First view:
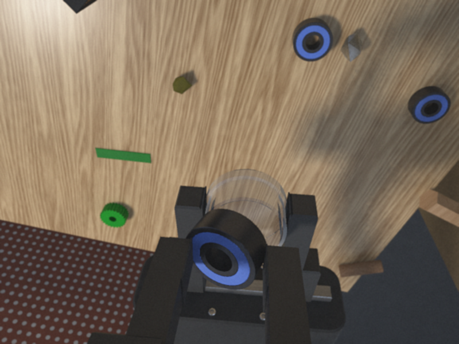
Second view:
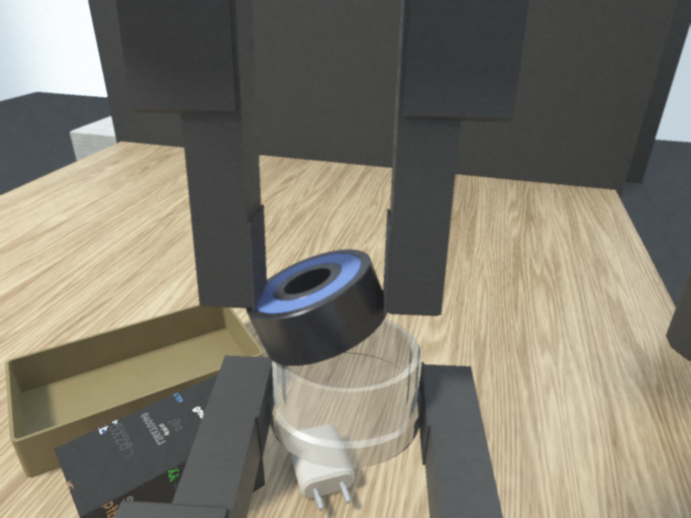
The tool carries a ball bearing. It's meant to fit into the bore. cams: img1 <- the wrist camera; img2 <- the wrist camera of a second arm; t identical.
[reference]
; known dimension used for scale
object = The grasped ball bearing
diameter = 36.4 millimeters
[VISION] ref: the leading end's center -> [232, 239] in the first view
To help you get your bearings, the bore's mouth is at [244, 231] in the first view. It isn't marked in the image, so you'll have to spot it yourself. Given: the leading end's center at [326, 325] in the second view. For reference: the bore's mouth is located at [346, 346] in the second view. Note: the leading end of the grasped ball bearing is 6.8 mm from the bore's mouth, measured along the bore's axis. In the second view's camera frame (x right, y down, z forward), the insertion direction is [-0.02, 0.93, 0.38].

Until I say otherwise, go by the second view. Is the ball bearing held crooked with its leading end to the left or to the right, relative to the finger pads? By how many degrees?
22° right
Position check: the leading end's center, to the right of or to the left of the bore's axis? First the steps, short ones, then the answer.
Leading end at [326, 325], bore at [346, 346]
Gap along the axis ≈ 6.8 mm
Pushed straight in, it lands at [326, 346]
Its miss has a component of 20.1 px to the left
Scale that way ≈ 3.51 px/mm
Offset = 20.1 / 3.51 = 5.7 mm
Answer: Left
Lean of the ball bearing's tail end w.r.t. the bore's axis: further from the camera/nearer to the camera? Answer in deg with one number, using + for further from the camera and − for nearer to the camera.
0
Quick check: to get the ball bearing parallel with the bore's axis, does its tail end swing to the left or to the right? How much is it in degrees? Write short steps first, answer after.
Leading end at [326, 325]
10 mm back along its center line: [313, 294]
If it were straight, that would be at [326, 292]
The difference has a component of 13.4 px to the left
At about 3.66 px/mm, that's 13.4 / 3.66 = 3.7 mm
Its tail end leans asin(3.7 / 10) = 22° that way, so its leading end points to the right
Answer: 22° right
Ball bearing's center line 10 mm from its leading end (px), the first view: [222, 253]
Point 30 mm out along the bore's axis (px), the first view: [241, 278]
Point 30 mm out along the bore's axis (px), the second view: [348, 248]
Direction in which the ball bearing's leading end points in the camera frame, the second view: [0.35, 0.87, 0.35]
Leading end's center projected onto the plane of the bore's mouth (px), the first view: [233, 230]
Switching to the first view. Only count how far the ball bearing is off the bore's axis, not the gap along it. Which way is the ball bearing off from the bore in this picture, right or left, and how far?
Left, 5.7 mm
